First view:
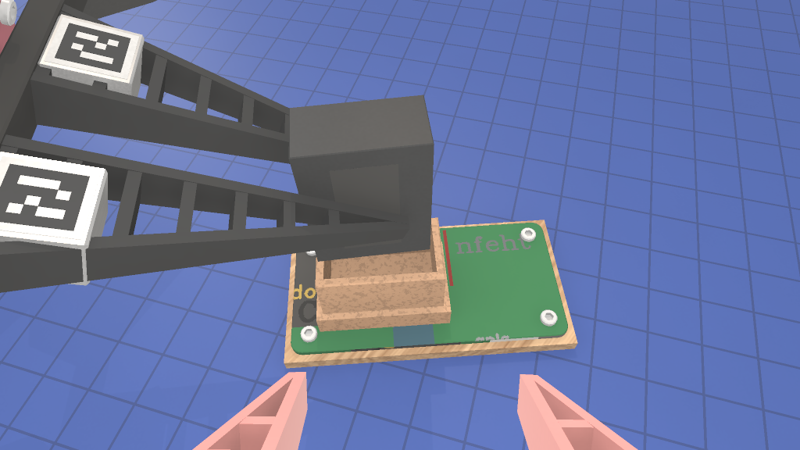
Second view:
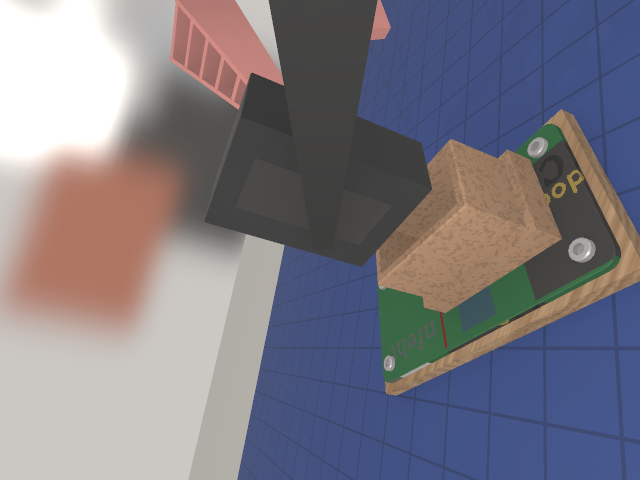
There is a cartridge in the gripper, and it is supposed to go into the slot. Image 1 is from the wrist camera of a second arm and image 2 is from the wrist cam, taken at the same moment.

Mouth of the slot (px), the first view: (379, 250)
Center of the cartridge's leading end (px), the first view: (371, 232)
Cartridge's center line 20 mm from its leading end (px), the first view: (366, 185)
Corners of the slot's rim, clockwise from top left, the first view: (324, 230), (431, 223), (436, 271), (323, 279)
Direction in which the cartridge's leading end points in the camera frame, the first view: [0.02, 0.58, 0.82]
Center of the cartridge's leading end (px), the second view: (390, 208)
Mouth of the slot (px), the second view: (411, 216)
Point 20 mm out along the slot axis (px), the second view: (338, 192)
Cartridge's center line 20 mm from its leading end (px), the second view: (313, 182)
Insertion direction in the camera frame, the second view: [0.91, 0.26, 0.32]
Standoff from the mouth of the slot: 6.9 mm
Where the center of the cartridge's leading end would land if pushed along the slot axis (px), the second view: (415, 217)
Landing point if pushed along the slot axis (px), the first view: (373, 246)
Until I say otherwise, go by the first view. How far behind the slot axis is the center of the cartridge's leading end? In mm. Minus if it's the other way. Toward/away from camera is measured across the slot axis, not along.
+1.4
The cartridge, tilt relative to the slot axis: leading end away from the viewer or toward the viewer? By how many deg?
1° away
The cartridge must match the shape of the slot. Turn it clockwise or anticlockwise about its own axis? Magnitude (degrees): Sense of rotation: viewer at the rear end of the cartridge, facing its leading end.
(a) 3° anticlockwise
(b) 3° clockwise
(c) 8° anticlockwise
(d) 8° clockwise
b
